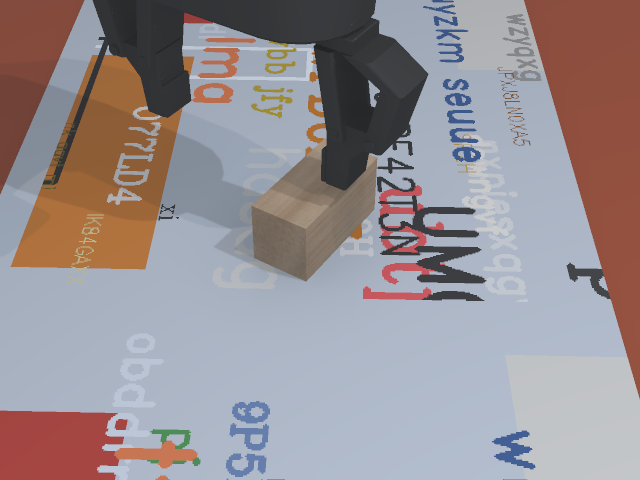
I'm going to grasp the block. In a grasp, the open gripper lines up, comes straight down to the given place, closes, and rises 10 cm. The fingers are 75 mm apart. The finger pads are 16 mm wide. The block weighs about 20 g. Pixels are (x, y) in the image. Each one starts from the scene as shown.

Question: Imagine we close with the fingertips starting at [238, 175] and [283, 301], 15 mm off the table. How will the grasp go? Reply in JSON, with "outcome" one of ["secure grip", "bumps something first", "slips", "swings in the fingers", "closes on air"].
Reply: {"outcome": "slips"}

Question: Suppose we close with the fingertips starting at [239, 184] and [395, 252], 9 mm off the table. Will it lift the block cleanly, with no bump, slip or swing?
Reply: Yes

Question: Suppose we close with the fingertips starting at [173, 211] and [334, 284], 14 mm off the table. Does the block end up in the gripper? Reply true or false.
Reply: false
